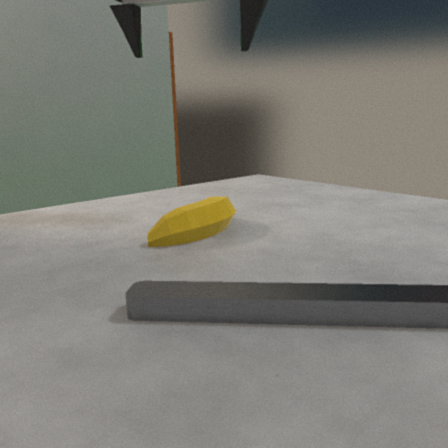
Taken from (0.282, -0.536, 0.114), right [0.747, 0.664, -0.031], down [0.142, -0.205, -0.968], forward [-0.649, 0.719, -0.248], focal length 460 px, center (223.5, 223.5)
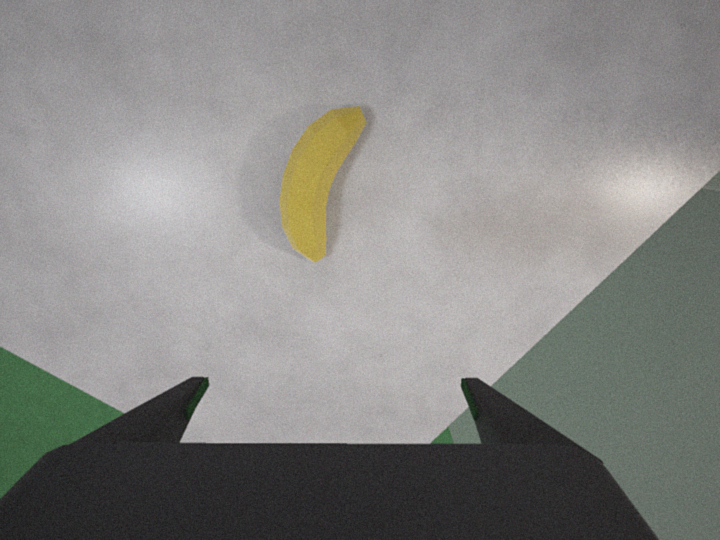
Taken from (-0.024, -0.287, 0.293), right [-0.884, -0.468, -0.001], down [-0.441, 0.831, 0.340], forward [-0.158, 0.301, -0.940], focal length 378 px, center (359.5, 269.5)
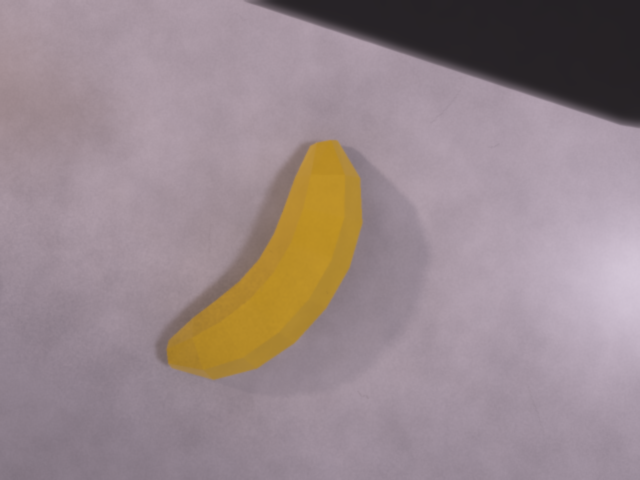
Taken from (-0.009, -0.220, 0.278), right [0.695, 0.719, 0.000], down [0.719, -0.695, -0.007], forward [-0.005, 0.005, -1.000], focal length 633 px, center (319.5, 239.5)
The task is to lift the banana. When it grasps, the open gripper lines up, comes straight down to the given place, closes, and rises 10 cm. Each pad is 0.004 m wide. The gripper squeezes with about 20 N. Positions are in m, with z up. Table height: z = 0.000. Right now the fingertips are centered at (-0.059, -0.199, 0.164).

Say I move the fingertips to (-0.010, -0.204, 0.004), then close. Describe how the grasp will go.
It's held firmly, and lifts cleanly.
